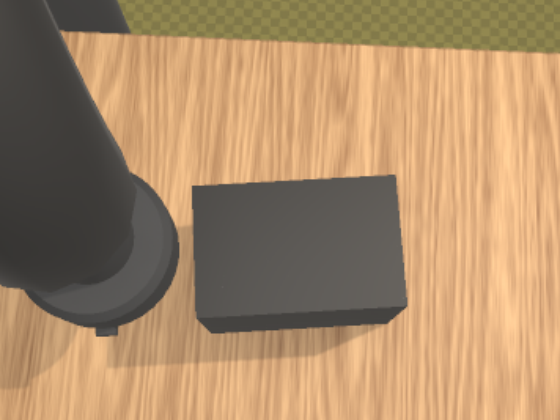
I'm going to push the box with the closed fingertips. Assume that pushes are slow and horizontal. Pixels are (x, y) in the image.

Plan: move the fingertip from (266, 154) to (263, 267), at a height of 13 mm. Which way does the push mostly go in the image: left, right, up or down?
down

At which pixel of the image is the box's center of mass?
(296, 260)

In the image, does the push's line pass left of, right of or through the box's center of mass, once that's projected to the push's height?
Left of it

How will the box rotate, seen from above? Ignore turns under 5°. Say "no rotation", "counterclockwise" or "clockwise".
counterclockwise
